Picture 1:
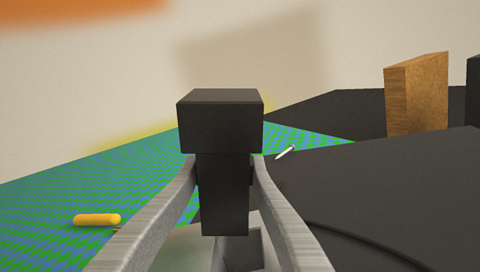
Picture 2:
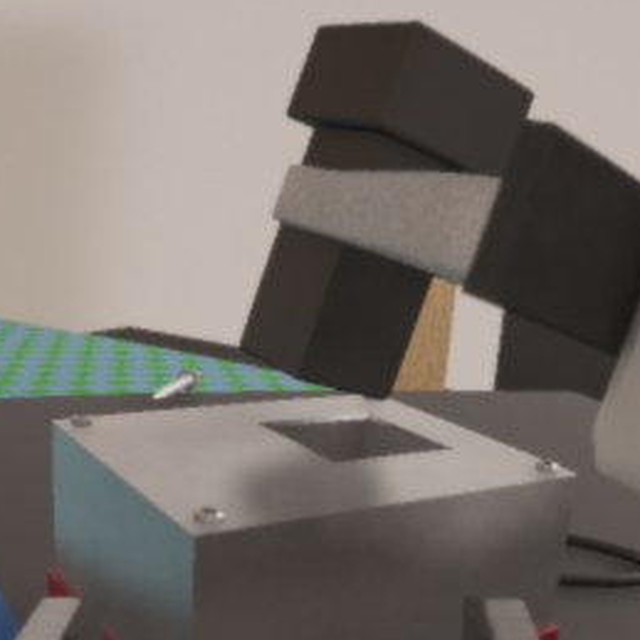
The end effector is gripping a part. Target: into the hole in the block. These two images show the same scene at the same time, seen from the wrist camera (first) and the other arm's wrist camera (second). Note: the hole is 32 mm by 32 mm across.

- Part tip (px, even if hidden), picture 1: (226, 221)
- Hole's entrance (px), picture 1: (236, 250)
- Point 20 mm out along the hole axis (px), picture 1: (228, 223)
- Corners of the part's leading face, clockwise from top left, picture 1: (209, 208), (245, 208), (246, 236), (204, 236)
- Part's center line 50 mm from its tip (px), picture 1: (224, 153)
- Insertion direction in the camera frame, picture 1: [0.25, 0.93, 0.28]
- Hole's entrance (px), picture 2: (353, 435)
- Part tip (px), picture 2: (311, 375)
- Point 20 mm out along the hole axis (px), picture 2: (361, 353)
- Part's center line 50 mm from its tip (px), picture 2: (379, 183)
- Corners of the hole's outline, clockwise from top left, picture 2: (262, 423), (367, 414), (447, 448), (336, 461)
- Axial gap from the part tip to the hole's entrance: 11.9 mm
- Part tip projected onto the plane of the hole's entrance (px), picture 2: (307, 422)
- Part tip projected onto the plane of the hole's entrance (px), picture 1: (231, 235)
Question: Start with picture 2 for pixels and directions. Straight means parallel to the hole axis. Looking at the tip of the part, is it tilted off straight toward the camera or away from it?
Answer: Toward
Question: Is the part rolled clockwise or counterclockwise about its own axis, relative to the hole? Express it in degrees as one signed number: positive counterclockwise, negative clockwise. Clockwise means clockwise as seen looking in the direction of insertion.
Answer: 0
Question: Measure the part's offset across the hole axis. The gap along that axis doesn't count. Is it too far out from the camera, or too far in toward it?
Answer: Too far out from the camera, 8.7 mm.
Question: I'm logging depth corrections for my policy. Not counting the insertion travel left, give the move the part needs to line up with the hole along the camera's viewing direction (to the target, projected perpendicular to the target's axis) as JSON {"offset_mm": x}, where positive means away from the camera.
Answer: {"offset_mm": -8.7}
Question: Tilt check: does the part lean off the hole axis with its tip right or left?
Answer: Left
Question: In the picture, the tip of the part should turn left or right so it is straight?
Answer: right
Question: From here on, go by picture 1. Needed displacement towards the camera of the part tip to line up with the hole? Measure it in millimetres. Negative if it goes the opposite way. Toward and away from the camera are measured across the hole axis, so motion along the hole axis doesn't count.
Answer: 14.3
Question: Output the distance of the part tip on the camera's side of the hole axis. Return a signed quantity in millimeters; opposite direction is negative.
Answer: -14.3
